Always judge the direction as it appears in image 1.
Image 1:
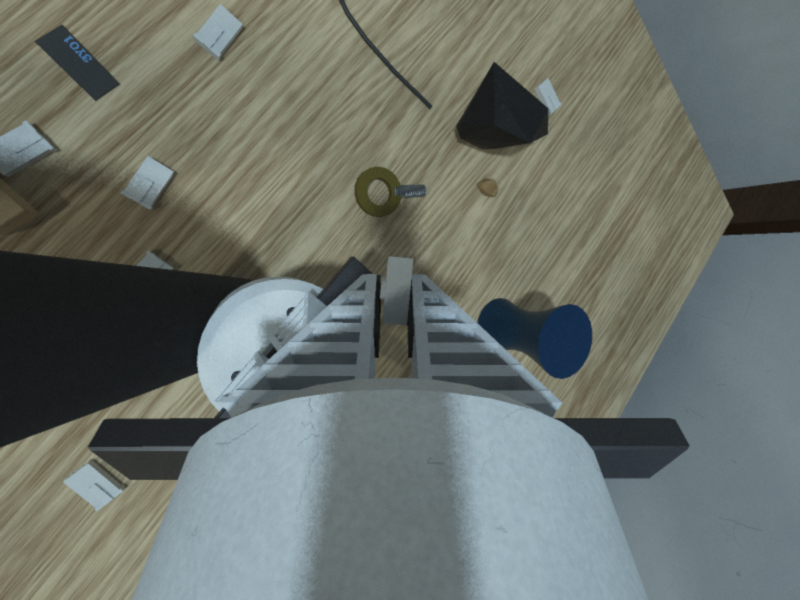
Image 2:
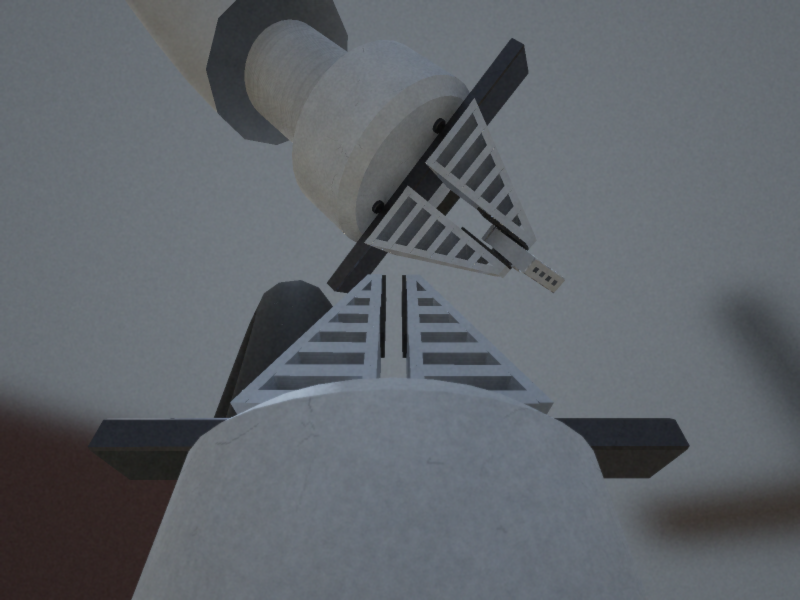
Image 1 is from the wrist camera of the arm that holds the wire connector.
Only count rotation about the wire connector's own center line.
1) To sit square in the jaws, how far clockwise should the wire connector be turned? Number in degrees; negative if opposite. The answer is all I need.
-5

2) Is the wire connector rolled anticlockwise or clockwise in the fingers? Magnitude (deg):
clockwise, 5°
